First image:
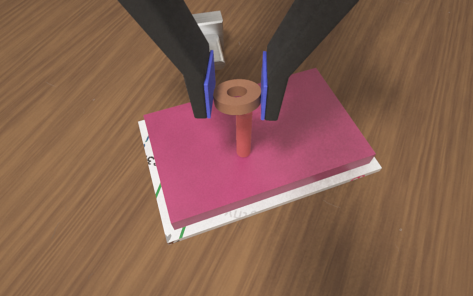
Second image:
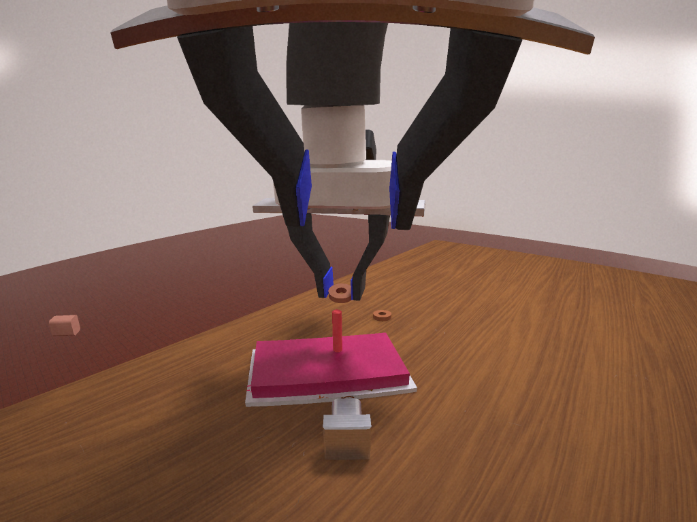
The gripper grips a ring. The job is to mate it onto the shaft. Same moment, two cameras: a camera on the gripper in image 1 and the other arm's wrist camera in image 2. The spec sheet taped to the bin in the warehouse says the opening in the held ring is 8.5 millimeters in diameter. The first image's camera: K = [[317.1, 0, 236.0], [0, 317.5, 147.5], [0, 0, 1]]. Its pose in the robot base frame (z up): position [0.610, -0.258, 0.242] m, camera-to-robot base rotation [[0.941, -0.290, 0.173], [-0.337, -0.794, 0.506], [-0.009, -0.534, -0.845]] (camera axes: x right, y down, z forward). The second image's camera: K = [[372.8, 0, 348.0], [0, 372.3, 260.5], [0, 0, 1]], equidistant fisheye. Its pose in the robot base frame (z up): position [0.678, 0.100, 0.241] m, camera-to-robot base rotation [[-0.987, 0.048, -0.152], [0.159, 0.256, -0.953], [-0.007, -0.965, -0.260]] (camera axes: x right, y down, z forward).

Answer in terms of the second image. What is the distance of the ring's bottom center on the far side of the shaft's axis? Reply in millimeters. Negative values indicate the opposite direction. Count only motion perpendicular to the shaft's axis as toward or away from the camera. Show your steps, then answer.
The second image: bottom at (341, 295), shaft at (336, 310)
The first image: bottom at (237, 101), shaft at (244, 111)
Let g be the gap along the axis, d the offset away from the second image's camera, and s the offset to the right in the second image
s ≈ 3.8 mm
In the second image it looks 11.8 mm out along the axis: 0.92 g + 0.39 d = 11.8
In the first image it looks 4.1 mm out along the axis: 0.63 g - 0.76 d - 0.19 s = 4.1
Solving: g = 11.5 mm, d = 3.2 mm
Final answer: 3.2
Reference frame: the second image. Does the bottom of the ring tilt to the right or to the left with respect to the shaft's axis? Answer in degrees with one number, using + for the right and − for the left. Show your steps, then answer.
Bottom at (341, 295)
10 mm back along its center line: (341, 285)
If it were straight, that would be at (341, 283)
The difference has a component of 0.1 px to the left
At about 1.28 px/mm, that's 0.1 / 1.28 = 0.1 mm
Its top leans asin(0.1 / 10) = 1° that way, so its bottom points to the right
Final answer: 1
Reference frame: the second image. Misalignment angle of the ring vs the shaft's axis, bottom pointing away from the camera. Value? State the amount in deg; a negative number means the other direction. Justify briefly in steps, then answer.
If it were straight, the ring would be seen about 70° from end-on
It's seen about 54° from end-on
Its top leans 70 - 54 = 16° nearer to the camera, so its bottom points further from the camera
Final answer: 16
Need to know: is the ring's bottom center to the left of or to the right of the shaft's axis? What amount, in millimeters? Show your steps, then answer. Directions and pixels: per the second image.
Bottom at (341, 295), shaft at (336, 310)
Gap along the axis ≈ 11.5 mm
Pushed straight on, it lands at (341, 309)
Its miss has a component of 4.7 px to the right
Scale that way ≈ 1.25 px/mm
Offset = 4.7 / 1.25 = 3.8 mm
Final answer: 3.8 mm right
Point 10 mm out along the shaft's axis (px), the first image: (244, 96)
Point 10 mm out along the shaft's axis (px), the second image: (336, 299)
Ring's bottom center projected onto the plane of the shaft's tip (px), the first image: (237, 118)
